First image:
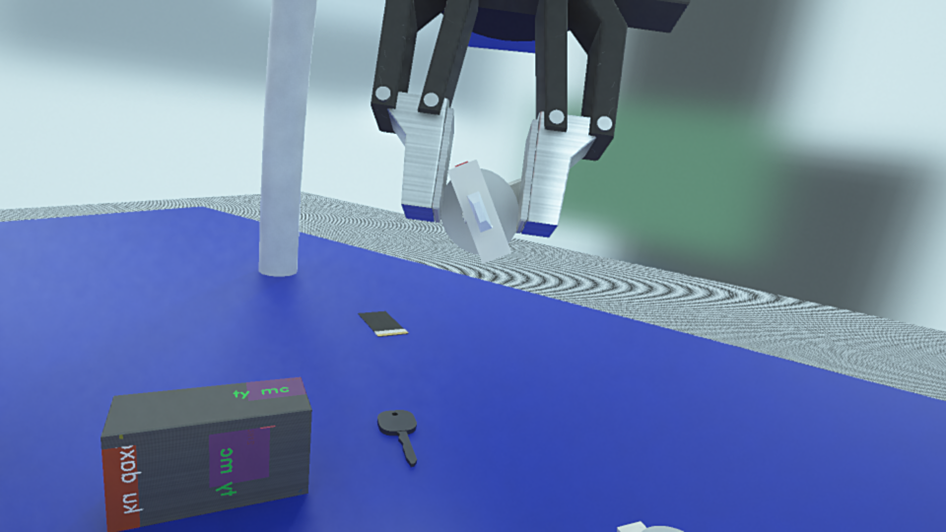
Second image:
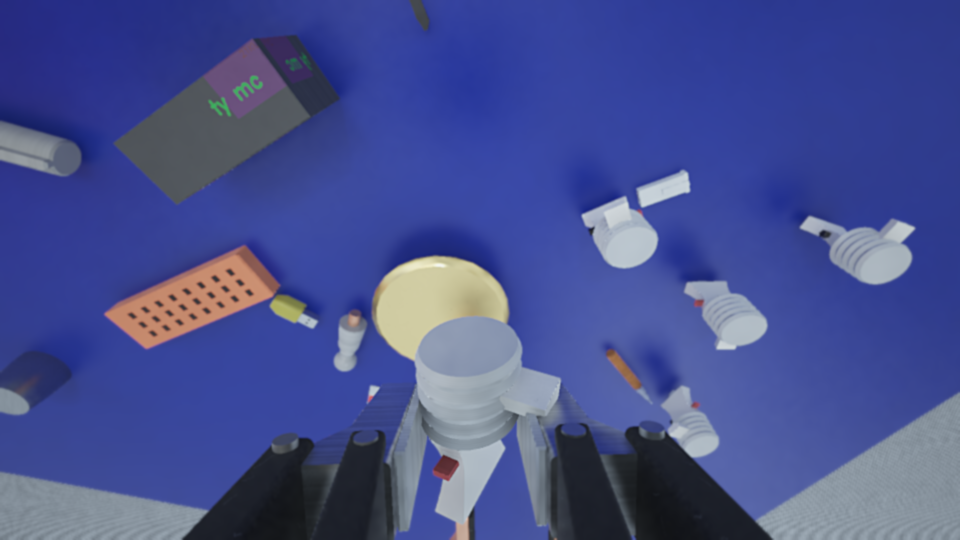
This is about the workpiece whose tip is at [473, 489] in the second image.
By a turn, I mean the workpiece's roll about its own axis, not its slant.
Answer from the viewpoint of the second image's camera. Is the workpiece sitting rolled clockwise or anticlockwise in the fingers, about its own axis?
clockwise

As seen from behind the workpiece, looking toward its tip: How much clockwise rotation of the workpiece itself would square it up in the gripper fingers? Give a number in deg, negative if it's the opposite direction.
-28

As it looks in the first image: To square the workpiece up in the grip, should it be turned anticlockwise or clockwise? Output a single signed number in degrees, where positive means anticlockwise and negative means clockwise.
-28
